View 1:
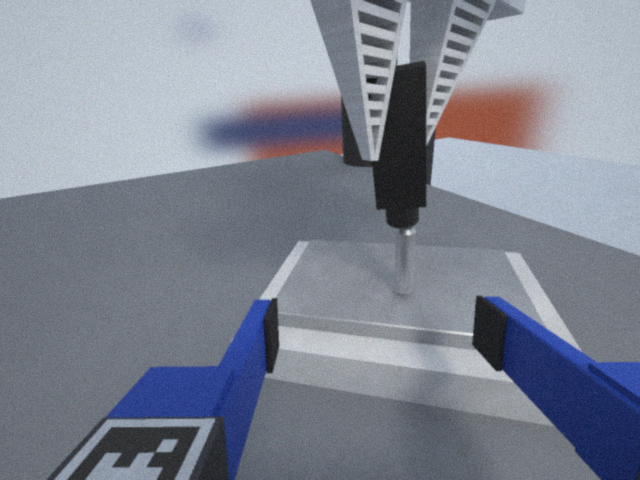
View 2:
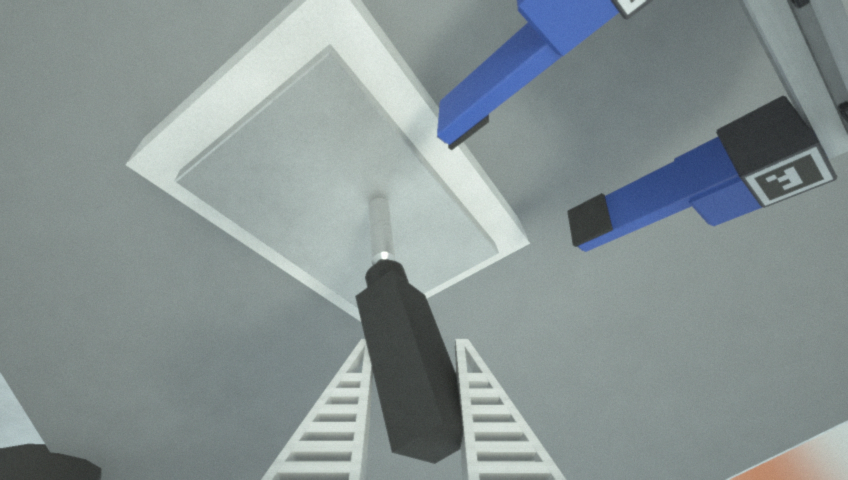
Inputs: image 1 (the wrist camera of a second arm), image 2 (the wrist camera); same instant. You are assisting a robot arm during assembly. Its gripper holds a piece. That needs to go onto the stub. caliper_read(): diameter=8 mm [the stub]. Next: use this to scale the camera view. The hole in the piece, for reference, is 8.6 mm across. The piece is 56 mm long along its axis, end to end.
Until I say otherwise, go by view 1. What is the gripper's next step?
Tilt the piece's rear end 5 deg right and 8 deg away from the camera, pivoting on its leading end. Move the piece 1.6 mm right and 1.1 mm towards the camera. Then push it straight on.
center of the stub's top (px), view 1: (406, 227)
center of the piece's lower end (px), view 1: (402, 220)
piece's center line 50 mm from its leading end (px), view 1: (395, 89)
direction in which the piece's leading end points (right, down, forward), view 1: [0.18, 0.83, 0.53]
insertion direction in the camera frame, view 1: [0.06, 0.90, 0.44]
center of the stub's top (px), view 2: (383, 264)
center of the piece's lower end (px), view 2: (384, 274)
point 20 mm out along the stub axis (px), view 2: (388, 313)
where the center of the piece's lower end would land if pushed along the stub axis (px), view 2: (384, 268)
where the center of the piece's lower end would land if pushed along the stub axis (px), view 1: (402, 226)
